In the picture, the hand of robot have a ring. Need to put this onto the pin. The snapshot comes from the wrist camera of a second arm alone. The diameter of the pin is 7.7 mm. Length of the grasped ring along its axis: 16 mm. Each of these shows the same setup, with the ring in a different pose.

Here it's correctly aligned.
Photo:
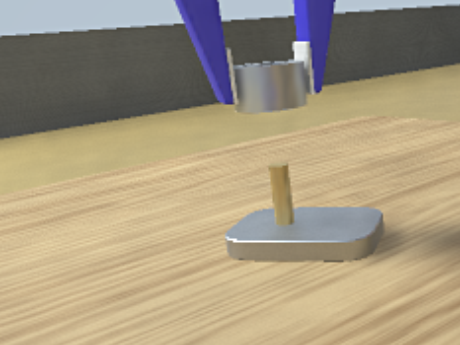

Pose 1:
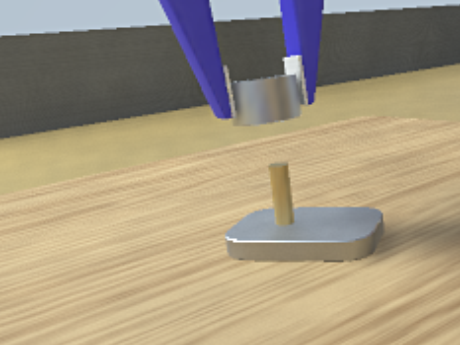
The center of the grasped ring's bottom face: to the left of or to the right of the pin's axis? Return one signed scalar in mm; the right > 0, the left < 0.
-2.1
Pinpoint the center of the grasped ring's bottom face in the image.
(267, 120)
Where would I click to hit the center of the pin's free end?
(278, 164)
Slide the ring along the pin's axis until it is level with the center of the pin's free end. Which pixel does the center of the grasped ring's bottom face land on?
(272, 161)

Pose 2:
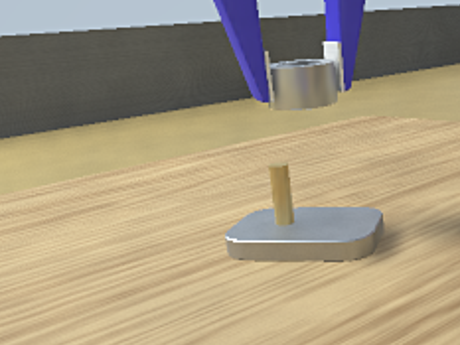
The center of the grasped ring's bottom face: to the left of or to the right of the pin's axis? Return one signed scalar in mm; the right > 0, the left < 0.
12.5
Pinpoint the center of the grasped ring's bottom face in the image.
(303, 104)
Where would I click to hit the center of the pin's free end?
(278, 164)
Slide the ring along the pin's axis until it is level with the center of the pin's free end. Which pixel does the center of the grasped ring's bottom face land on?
(308, 154)

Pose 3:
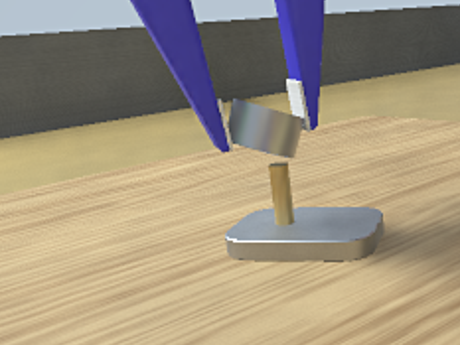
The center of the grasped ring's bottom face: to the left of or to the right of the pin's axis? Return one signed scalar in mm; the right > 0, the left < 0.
-6.4
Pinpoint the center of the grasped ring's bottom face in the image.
(259, 148)
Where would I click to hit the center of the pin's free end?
(278, 164)
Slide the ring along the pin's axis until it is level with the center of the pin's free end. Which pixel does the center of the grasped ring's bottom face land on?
(262, 166)

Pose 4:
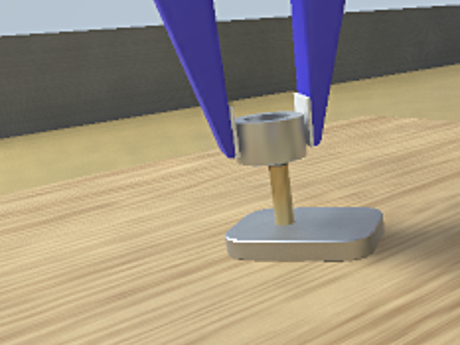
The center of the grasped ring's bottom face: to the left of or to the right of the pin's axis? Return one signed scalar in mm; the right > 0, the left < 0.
-2.1
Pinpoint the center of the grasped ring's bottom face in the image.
(272, 158)
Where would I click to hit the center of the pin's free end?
(278, 164)
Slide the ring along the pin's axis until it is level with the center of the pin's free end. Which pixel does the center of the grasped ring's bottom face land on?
(272, 164)

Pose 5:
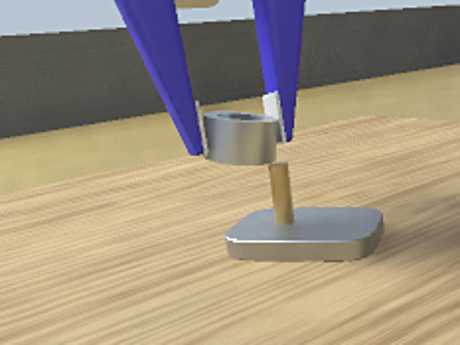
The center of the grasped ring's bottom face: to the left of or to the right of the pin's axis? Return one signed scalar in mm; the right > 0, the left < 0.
-14.4
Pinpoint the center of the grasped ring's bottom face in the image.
(239, 158)
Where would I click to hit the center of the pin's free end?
(278, 164)
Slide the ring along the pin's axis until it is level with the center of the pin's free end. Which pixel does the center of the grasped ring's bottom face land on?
(241, 169)

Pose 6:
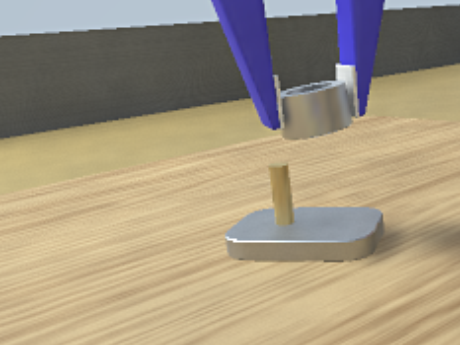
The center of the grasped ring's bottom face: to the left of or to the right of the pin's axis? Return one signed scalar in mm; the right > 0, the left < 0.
16.6
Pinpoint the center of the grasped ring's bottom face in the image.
(317, 129)
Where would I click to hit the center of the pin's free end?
(278, 164)
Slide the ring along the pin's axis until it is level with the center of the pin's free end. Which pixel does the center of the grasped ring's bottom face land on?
(320, 160)

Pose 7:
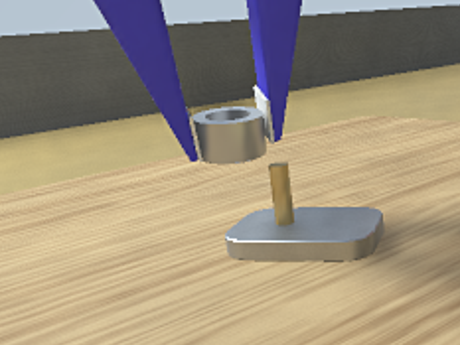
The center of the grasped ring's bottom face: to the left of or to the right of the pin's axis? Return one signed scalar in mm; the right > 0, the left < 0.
-17.2
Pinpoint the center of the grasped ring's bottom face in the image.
(232, 153)
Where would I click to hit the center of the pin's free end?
(278, 164)
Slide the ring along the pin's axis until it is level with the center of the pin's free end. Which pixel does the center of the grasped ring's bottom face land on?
(234, 162)
